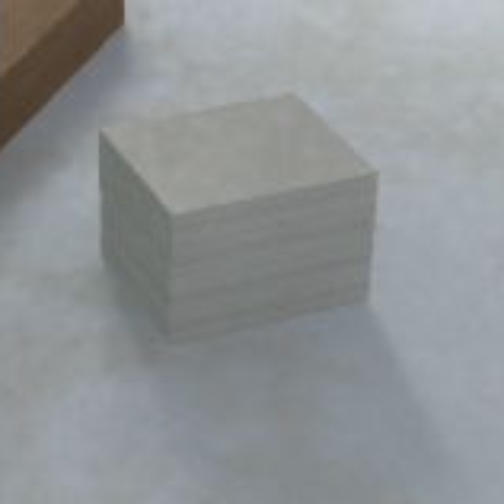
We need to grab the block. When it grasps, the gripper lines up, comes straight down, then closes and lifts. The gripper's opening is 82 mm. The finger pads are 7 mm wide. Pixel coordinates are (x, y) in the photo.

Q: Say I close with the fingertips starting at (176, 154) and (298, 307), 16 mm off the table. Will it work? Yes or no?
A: Yes
